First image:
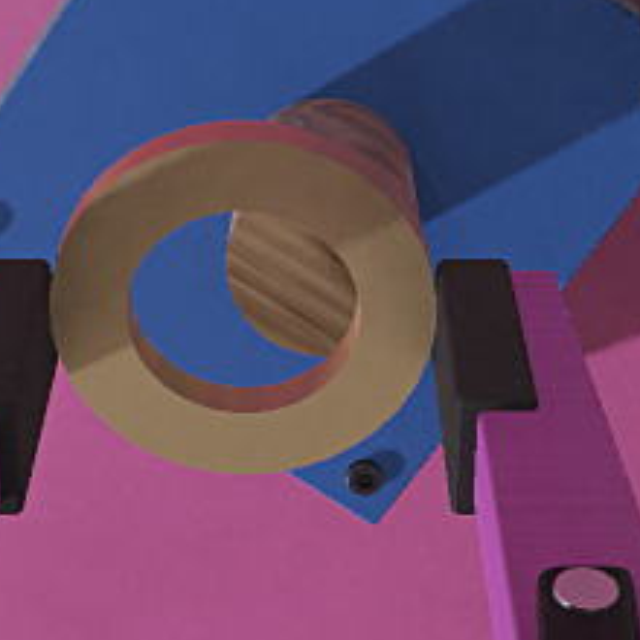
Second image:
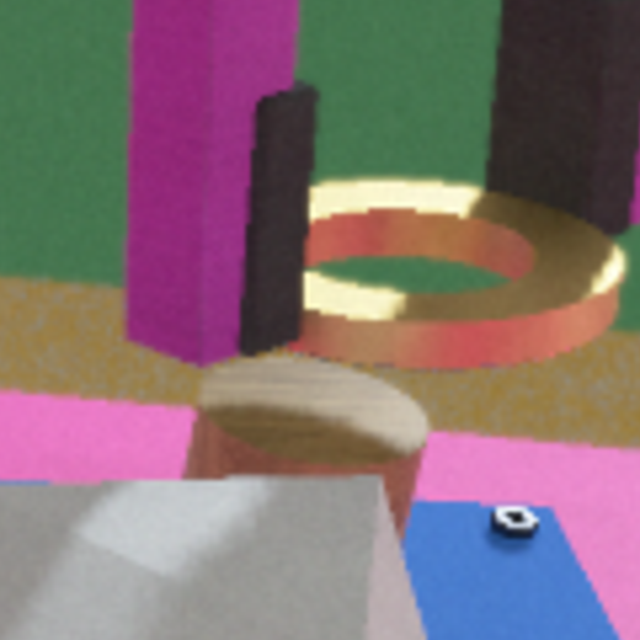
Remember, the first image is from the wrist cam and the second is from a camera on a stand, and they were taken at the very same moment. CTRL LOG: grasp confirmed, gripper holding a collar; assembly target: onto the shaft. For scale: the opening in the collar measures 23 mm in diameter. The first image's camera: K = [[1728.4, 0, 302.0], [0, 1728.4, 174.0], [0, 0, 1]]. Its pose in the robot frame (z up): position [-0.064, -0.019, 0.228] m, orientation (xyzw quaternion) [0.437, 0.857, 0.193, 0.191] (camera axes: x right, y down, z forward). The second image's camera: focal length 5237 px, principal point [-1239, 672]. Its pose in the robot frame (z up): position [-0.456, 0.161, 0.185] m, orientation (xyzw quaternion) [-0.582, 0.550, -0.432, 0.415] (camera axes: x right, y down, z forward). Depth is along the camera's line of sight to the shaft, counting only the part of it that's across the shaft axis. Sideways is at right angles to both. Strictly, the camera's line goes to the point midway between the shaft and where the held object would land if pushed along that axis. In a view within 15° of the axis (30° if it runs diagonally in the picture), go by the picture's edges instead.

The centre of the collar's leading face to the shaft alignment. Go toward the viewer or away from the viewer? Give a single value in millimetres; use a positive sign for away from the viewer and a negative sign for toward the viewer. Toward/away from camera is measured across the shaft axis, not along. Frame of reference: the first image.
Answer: 0.7
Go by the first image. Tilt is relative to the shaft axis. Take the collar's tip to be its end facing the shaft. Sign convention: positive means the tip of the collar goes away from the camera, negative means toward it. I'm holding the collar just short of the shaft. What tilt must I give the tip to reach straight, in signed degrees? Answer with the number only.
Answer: 8
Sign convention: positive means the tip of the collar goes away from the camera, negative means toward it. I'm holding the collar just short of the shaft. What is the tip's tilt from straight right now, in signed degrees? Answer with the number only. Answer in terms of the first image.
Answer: -8
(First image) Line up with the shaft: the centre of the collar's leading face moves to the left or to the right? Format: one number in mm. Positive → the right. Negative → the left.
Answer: 8.2
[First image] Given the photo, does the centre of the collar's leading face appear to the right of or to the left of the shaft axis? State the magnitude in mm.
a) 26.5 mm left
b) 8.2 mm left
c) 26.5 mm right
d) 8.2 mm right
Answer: b
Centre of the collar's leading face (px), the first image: [244, 291]
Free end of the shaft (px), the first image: [325, 264]
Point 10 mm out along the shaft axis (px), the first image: [325, 299]
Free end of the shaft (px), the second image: [313, 411]
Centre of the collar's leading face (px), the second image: [405, 297]
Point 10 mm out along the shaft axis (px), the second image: [334, 318]
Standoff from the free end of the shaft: 10.7 mm
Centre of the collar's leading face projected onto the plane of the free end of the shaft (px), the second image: [382, 396]
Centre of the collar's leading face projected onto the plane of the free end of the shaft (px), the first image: [249, 253]
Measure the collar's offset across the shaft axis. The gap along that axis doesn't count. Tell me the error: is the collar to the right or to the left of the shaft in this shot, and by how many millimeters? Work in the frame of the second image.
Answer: To the right, 5.9 millimeters
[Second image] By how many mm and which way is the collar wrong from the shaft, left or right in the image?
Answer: 5.9 mm right
